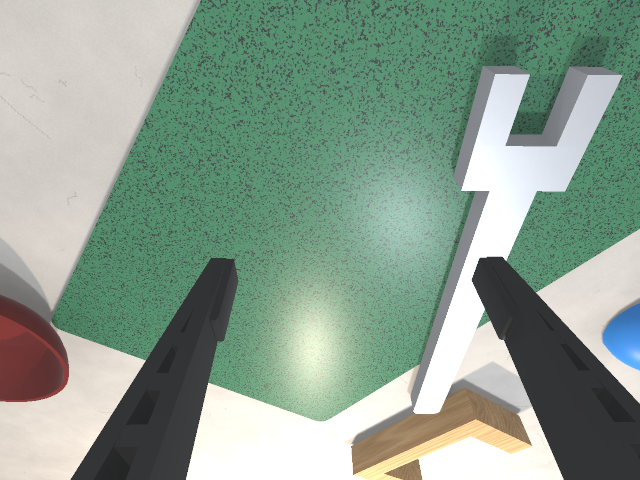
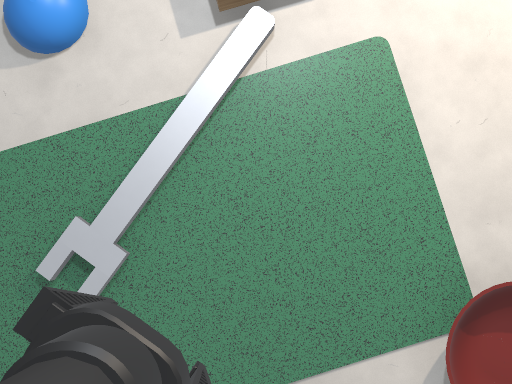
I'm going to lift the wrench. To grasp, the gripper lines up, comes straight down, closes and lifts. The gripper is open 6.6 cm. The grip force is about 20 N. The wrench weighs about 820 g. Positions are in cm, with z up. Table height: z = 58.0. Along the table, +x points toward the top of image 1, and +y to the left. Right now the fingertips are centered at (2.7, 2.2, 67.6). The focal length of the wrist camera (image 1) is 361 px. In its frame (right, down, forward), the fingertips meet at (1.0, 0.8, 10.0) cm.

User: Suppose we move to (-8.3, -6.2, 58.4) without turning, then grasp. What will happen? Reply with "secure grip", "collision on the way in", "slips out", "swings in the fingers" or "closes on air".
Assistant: secure grip

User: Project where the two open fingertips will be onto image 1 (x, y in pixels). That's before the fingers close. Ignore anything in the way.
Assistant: (410, 296) and (509, 295)

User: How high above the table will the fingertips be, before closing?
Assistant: 0.4 cm

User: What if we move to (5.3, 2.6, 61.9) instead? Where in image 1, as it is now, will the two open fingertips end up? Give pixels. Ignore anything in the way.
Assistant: (243, 104) and (428, 104)

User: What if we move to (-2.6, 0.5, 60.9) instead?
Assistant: (307, 256) and (435, 255)

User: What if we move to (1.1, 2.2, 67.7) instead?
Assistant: (243, 309) and (461, 307)

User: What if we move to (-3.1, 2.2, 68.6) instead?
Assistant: (255, 409) and (441, 408)
